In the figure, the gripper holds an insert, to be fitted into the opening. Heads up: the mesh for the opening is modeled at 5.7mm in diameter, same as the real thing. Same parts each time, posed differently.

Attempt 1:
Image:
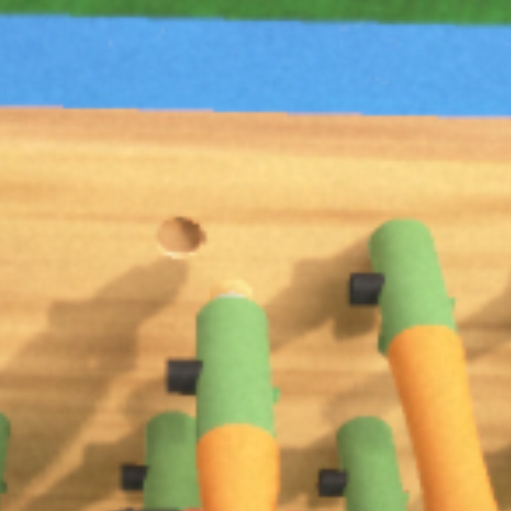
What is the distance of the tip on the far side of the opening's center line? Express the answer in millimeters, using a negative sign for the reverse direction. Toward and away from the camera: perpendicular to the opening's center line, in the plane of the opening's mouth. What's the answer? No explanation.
-1
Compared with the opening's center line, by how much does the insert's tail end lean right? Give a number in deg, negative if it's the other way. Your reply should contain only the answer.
0
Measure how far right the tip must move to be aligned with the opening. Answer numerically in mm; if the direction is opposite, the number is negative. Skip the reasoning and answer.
-6
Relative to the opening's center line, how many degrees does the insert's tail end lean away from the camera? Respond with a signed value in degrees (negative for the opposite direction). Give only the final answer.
0
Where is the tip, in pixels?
[230, 291]
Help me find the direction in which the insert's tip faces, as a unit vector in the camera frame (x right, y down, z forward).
[0.02, -0.63, 0.77]

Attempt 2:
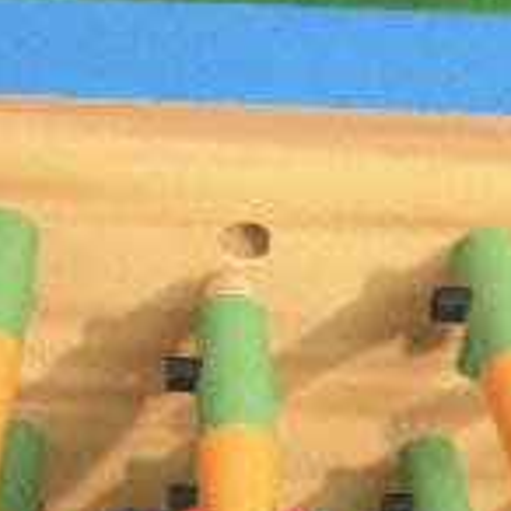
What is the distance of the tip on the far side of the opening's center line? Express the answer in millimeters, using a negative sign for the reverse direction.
5
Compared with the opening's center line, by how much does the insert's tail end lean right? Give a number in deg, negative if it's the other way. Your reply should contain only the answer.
0
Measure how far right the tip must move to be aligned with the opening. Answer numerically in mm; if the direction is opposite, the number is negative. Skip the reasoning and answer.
2
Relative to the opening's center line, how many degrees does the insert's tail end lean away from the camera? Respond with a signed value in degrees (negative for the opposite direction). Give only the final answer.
0
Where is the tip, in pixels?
[230, 288]
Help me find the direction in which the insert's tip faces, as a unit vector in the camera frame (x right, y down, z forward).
[0.02, -0.64, 0.76]

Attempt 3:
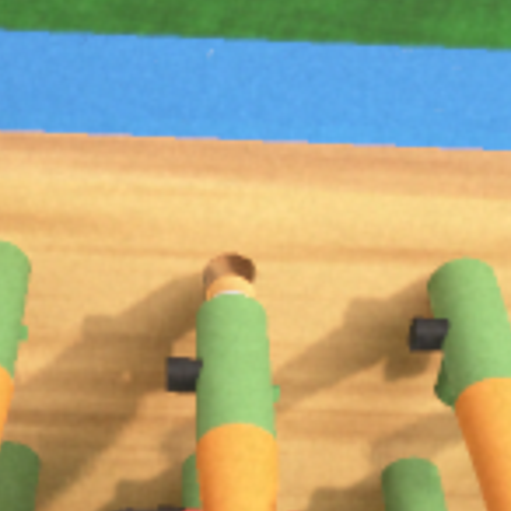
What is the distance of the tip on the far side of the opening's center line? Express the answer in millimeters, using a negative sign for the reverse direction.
0
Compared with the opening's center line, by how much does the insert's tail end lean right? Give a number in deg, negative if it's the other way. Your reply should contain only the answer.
0
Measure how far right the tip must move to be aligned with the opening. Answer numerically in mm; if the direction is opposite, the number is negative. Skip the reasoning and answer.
0
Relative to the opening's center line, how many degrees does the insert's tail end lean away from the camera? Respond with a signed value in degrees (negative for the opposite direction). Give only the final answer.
0
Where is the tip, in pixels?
[230, 289]
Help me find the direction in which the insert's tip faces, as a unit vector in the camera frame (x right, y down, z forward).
[0.02, -0.64, 0.77]
